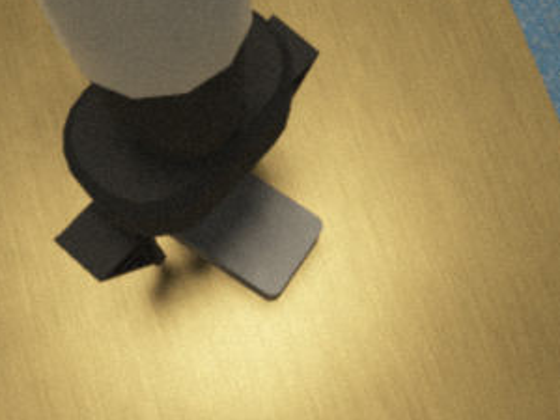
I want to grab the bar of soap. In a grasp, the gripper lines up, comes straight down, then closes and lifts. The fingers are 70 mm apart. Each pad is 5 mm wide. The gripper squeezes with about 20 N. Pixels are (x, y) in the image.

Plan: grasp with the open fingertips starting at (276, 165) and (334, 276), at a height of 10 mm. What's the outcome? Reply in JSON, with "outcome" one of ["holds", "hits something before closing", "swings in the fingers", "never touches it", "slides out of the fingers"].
{"outcome": "slides out of the fingers"}
